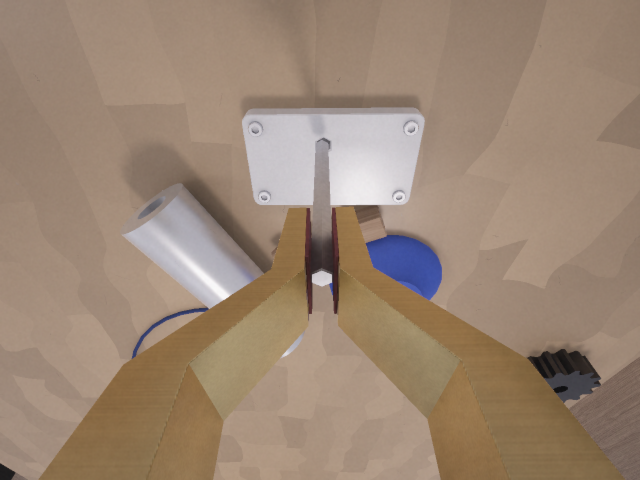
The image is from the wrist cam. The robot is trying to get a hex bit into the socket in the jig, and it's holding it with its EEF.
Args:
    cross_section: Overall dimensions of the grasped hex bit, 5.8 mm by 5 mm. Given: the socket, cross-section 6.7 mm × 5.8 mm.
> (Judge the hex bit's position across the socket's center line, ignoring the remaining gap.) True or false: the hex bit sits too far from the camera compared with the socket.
False
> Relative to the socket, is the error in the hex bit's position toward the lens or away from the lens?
Toward the lens
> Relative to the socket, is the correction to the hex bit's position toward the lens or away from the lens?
Away from the lens
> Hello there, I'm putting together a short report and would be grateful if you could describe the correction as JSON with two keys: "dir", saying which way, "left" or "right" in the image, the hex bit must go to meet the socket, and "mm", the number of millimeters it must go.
{"dir": "right", "mm": 0.7}
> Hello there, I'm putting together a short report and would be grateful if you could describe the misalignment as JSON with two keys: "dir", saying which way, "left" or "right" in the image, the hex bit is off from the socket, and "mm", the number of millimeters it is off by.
{"dir": "left", "mm": 0.7}
